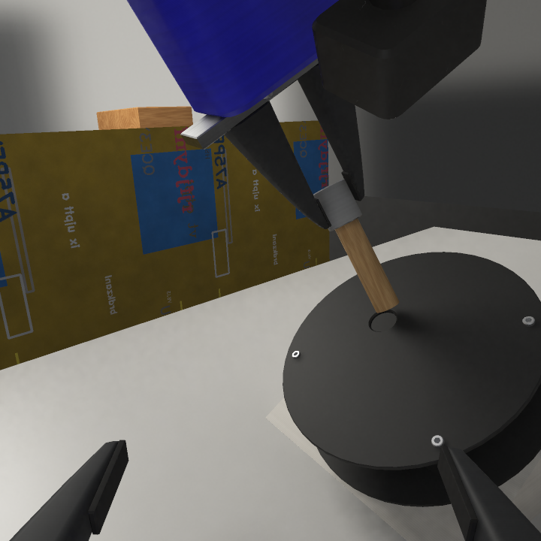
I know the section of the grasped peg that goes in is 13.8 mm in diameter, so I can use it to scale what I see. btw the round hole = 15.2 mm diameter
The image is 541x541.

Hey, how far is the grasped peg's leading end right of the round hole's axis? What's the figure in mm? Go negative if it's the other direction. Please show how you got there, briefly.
Tip at (387, 306), round hole at (382, 320)
Gap along the axis ≈ 6.9 mm
Pushed straight in, it lands at (391, 315)
Its miss has a component of 10.5 px right
Scale that way ≈ 1.81 px/mm
Offset = 10.5 / 1.81 = 5.8 mm
=> 5.8
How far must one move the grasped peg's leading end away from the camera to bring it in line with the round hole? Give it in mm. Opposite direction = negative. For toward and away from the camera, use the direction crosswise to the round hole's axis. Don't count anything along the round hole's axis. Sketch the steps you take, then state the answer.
Tip at (387, 306), round hole at (382, 320)
Gap along the axis ≈ 6.9 mm
Pushed straight in, it lands at (391, 315)
Its miss has a component of 0.7 px away from the camera
Scale that way ≈ 1.24 px/mm
Offset = 0.7 / 1.24 = 0.6 mm
=> -0.6
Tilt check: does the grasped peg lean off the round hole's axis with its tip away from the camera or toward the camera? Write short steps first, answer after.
If it were straight, the grasped peg would be seen about 48° from end-on
It's seen about 77° from end-on
Its rear end leans 77 - 48 = 29° away from the camera, so its tip points toward the camera
=> toward
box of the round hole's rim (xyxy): [369, 310, 396, 330]
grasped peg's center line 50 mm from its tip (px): (347, 226)
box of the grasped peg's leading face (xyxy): [376, 301, 399, 312]
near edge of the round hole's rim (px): (387, 329)
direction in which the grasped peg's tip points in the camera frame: [0.45, 0.89, 0.04]
